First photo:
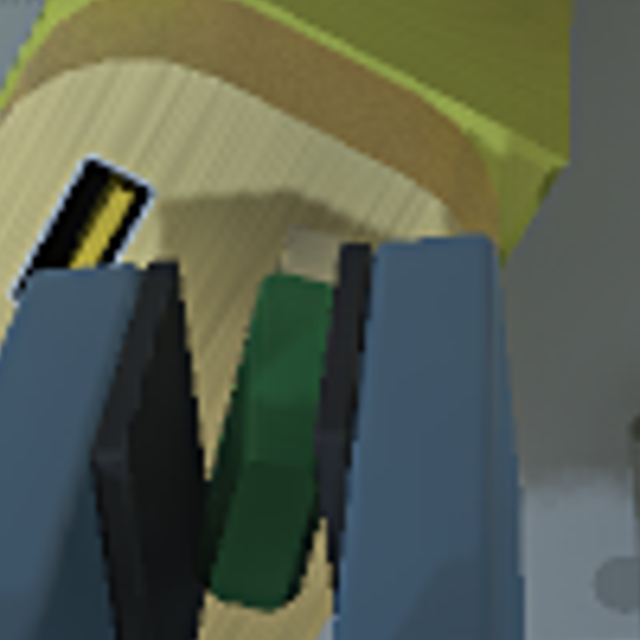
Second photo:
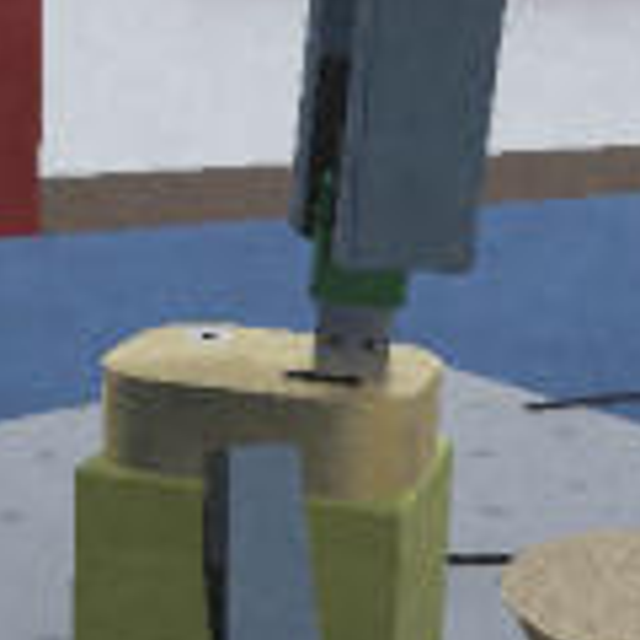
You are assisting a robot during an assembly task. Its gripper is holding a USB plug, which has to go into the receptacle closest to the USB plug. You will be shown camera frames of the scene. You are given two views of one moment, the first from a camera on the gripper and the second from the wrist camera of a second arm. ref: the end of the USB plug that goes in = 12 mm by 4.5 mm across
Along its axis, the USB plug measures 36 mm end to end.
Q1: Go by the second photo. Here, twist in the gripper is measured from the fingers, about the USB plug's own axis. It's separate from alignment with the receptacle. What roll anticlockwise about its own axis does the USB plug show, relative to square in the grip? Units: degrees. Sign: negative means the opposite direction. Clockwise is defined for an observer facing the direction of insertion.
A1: -20
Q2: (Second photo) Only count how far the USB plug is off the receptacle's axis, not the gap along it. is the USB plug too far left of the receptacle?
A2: no
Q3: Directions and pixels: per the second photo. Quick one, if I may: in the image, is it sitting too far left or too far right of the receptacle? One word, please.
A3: right
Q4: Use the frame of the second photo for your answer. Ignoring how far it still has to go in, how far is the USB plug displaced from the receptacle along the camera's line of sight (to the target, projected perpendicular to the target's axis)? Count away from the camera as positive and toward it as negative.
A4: +1.2 mm
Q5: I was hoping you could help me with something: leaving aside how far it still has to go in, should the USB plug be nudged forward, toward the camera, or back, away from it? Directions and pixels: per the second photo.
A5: forward
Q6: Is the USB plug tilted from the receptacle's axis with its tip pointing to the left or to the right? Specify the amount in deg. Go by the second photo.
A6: Left, 3°
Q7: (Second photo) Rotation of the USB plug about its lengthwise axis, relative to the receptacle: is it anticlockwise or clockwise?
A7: Anticlockwise
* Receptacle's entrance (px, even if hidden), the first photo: (303, 356)
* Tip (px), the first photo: (300, 305)
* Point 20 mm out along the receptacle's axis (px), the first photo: (275, 495)
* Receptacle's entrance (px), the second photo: (322, 378)
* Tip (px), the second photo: (348, 374)
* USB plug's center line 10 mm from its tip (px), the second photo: (355, 313)
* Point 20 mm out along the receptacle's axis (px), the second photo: (327, 253)
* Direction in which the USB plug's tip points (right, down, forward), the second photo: [-0.09, 0.96, 0.26]
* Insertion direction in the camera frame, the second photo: [-0.03, 0.97, 0.24]
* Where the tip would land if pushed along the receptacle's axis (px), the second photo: (348, 377)
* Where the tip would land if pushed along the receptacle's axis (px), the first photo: (301, 302)
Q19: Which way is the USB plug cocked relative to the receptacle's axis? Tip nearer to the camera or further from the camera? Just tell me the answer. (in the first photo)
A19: Further
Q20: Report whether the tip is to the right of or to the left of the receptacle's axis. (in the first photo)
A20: Left
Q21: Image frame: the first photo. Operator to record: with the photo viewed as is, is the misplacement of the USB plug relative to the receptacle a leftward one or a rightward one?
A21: Leftward
